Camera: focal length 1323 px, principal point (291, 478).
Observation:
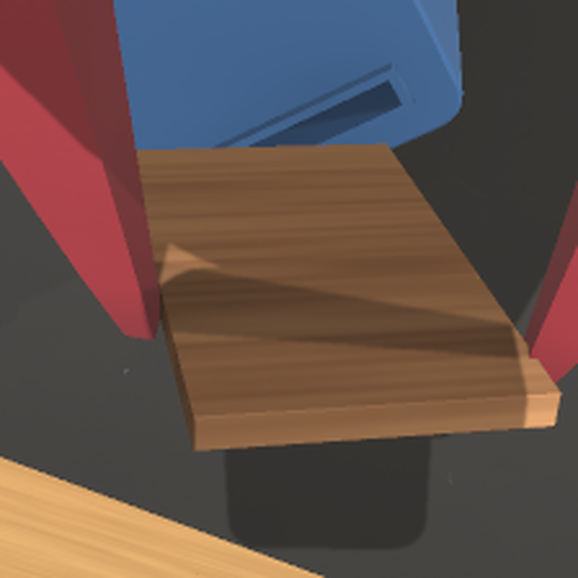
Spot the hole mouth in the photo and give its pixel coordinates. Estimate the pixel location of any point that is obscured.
(280, 146)
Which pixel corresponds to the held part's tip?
(257, 159)
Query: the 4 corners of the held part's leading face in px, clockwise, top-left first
(124, 149), (386, 143), (383, 169), (124, 177)
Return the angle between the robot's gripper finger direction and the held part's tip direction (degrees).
56°
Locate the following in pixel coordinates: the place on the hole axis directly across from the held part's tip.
(275, 178)
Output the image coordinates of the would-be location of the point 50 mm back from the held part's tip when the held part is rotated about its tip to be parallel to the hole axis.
(226, 357)
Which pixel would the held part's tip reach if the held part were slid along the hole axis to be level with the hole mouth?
(262, 128)
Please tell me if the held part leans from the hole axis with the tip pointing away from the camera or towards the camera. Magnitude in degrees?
Away, 11°
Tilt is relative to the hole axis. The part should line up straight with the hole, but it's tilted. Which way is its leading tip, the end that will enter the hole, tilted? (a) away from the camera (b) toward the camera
a
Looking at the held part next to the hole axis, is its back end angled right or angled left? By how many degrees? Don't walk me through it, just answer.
Right, 13°
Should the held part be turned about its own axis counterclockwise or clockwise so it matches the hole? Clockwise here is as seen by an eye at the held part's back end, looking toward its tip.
Counterclockwise
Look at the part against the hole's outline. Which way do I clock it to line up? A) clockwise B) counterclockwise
B
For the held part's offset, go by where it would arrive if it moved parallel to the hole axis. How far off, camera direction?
3 mm too close to the camera.
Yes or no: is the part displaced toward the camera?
Yes
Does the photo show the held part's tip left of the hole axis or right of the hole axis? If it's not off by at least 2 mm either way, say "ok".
Left
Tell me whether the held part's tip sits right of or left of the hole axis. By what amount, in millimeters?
Left, 3 mm
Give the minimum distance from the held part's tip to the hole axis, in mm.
4 mm
